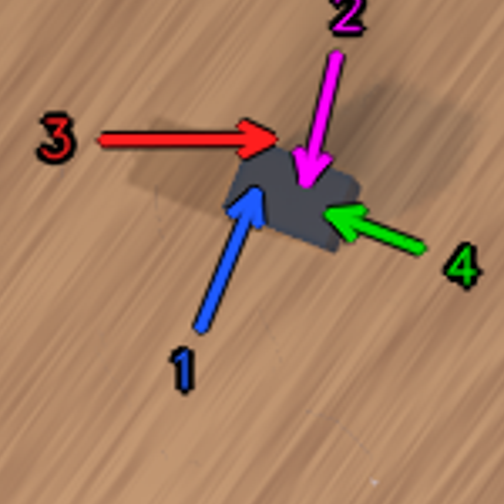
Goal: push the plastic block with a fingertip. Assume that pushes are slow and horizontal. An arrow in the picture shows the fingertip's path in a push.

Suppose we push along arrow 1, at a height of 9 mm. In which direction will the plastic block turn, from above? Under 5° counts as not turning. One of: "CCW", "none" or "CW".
CW
